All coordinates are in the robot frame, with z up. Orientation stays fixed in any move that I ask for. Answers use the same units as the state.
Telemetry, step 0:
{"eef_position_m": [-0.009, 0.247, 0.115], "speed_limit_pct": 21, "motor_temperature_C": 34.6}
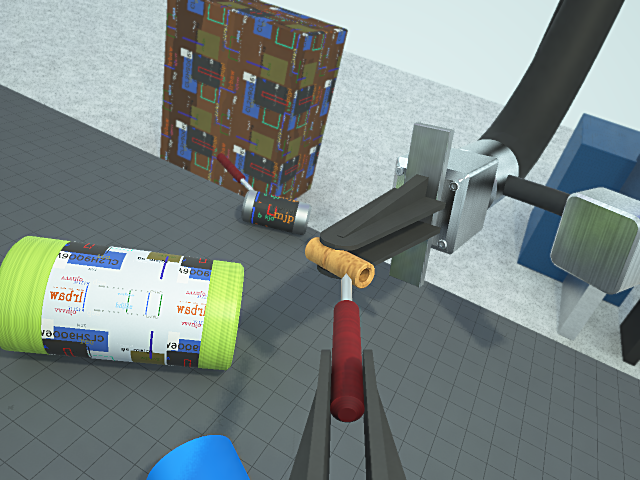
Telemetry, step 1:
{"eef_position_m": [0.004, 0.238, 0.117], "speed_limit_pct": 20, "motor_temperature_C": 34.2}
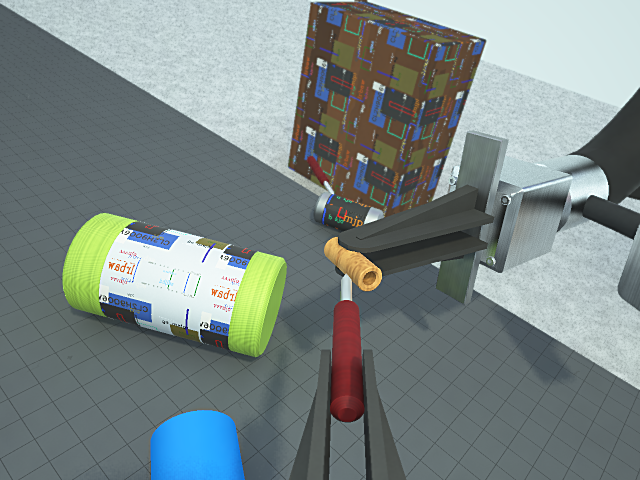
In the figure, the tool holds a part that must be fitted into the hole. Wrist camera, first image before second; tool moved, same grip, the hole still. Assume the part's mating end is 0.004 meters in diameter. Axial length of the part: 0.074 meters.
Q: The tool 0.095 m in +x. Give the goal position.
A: [0.099, 0.238, 0.117]
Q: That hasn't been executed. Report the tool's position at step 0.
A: [-0.009, 0.247, 0.115]
